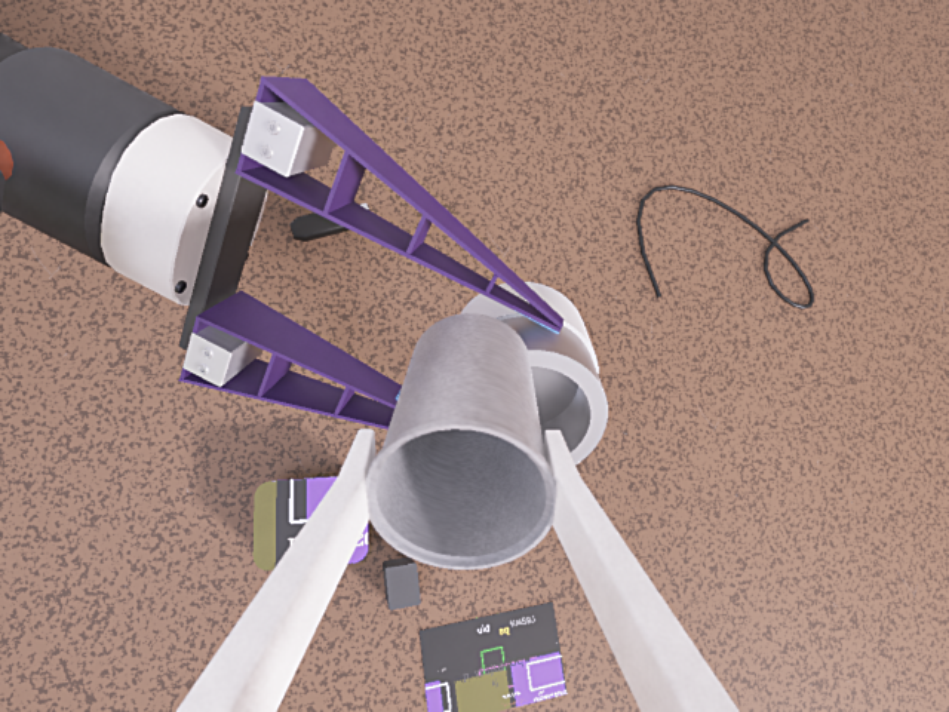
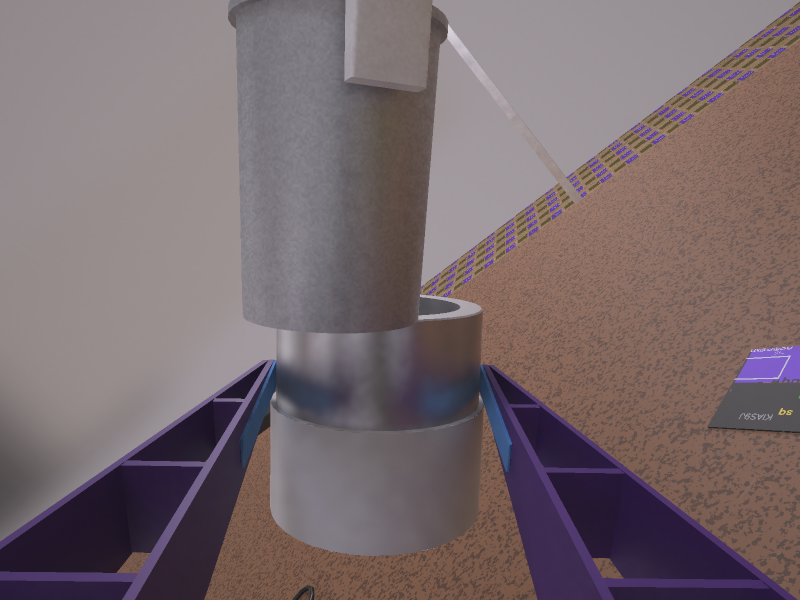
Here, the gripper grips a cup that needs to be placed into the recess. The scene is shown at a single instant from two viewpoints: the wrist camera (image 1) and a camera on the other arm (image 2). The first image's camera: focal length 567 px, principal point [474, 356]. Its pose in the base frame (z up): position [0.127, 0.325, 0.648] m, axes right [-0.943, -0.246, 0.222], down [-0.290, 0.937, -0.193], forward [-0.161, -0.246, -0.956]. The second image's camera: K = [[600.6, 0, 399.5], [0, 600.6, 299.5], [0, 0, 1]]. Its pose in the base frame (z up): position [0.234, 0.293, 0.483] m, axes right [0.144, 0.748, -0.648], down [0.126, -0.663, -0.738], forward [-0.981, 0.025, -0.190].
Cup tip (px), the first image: [470, 366]
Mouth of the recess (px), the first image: [528, 419]
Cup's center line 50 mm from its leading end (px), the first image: [463, 464]
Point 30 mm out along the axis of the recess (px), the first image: [536, 476]
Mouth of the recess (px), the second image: [380, 303]
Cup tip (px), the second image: [331, 315]
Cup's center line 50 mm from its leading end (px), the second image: [338, 89]
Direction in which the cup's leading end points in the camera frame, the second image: [-0.05, 0.99, 0.15]
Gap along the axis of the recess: 1 mm
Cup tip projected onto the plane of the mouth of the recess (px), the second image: [331, 318]
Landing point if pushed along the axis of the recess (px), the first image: [470, 365]
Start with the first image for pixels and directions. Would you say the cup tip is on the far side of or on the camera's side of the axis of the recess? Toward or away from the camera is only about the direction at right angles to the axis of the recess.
Camera's side
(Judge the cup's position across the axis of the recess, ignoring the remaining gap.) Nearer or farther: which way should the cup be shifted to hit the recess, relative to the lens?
Farther
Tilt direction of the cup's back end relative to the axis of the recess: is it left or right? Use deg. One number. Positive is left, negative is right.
2
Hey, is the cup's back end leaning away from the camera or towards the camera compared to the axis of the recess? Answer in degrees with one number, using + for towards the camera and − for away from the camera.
0
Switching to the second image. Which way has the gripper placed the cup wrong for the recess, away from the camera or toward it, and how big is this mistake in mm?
Toward the camera, 28 mm.
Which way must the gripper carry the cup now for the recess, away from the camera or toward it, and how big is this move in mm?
Away from the camera, 28 mm.
